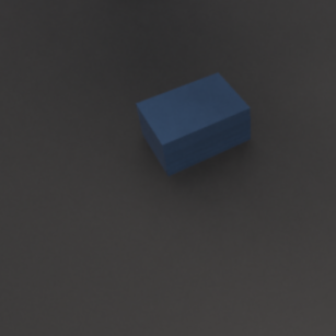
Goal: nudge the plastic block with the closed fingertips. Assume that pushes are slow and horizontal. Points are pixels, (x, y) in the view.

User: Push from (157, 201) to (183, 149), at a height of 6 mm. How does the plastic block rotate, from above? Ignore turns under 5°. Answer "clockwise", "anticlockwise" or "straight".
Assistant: clockwise
